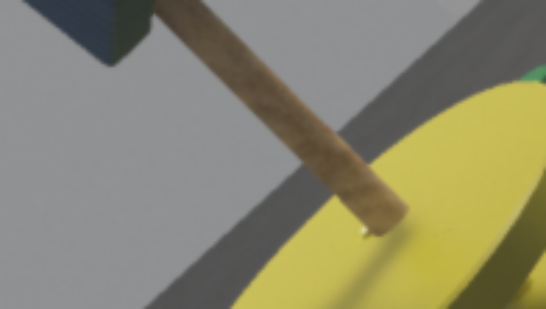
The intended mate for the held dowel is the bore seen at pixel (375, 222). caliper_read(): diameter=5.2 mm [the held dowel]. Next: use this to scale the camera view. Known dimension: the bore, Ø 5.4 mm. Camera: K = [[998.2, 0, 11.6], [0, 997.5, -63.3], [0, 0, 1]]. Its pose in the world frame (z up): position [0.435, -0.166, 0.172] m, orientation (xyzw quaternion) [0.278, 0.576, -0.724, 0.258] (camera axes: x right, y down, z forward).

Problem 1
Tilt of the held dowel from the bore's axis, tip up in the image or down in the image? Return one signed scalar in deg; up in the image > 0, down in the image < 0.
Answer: -1
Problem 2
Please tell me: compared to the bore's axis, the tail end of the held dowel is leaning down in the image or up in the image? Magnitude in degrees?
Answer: 1° up
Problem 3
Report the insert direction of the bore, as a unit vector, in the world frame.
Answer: [0.00, 0.00, -1.00]
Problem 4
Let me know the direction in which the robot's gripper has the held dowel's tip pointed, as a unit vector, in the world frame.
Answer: [0.02, 0.01, -1.00]
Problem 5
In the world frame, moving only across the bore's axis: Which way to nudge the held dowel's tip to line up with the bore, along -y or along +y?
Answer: -y
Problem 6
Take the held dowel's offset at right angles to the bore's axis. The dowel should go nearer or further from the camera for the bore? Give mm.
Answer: Further, 10.9 mm.
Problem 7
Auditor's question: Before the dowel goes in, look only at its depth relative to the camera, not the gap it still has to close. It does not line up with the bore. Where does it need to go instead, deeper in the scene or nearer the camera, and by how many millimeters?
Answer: Deeper in the scene, 10.9 mm
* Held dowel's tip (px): (392, 221)
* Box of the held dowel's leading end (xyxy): [375, 205, 409, 237]
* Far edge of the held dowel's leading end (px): (387, 217)
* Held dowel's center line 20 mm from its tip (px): (264, 93)
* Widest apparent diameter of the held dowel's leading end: 45 px
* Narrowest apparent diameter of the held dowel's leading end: 12 px
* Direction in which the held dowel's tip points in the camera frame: [0.69, 0.70, -0.19]
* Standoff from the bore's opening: 1.6 mm
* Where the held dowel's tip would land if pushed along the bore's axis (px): (403, 231)
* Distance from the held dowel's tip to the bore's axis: 11.0 mm
